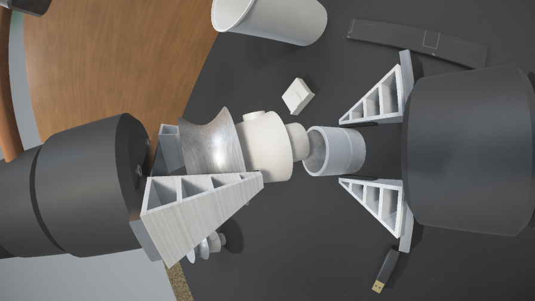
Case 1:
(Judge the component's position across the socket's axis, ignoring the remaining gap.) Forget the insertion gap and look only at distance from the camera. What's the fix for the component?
Move it toward the camera.
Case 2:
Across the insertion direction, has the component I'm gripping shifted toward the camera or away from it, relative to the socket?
It has shifted away from the camera.
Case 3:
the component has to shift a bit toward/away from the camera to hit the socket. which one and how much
toward, 5 mm
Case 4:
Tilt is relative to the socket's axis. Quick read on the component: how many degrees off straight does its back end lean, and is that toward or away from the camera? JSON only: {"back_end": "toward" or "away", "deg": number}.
{"back_end": "away", "deg": 4}
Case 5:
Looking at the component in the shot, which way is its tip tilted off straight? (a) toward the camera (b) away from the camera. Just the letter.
a
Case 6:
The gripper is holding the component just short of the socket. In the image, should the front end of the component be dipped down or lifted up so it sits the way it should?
down
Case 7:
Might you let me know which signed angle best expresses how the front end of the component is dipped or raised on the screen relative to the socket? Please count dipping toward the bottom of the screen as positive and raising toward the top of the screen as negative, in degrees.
-13°
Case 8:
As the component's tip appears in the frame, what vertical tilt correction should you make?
Tip tilted down
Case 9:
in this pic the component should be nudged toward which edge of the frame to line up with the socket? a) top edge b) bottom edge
b
